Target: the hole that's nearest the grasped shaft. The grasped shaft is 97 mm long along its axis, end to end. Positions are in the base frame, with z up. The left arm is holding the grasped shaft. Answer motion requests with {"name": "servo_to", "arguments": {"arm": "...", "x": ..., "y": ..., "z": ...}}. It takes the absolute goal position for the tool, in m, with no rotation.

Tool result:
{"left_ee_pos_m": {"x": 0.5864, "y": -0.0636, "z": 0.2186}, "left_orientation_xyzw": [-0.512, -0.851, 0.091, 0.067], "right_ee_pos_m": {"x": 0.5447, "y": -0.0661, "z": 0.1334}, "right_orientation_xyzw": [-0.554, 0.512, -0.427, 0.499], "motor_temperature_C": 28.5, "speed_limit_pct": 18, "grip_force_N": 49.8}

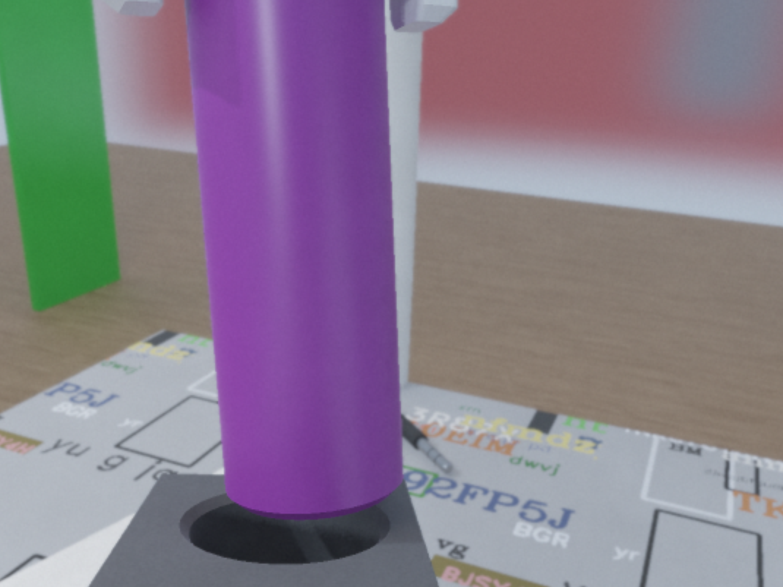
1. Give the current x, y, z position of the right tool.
{"x": 0.5447, "y": -0.0661, "z": 0.1334}
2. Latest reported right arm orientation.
[-0.554, 0.512, -0.427, 0.499]
